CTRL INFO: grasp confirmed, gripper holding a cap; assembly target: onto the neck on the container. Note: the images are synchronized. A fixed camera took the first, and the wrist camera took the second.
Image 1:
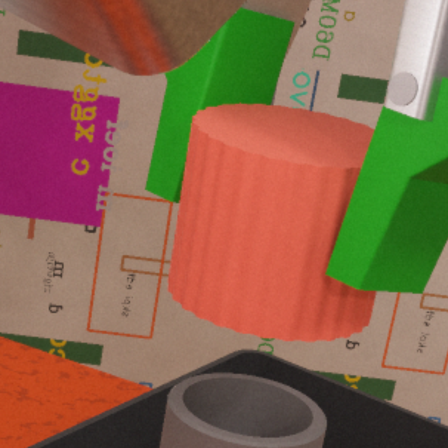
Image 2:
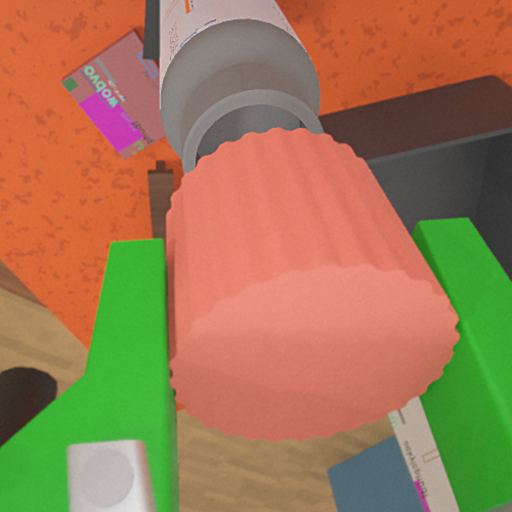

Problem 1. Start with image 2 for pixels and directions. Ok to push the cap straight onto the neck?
Yes. It's lined up and straight, so push it straight on.
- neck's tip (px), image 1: [247, 406]
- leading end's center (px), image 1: [268, 299]
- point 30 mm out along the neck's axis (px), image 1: [280, 231]
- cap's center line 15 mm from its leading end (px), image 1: [285, 208]
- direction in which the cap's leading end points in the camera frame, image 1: [-0.14, 0.90, 0.42]
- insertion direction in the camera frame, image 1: [-0.14, 0.89, 0.42]
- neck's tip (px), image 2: [254, 161]
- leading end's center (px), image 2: [271, 225]
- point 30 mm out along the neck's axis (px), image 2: [285, 275]
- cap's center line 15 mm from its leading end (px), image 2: [291, 296]
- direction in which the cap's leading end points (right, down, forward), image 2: [-0.07, -0.67, 0.74]
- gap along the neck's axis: 18.6 mm
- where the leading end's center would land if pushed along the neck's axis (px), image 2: [254, 162]
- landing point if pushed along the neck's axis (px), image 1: [248, 406]
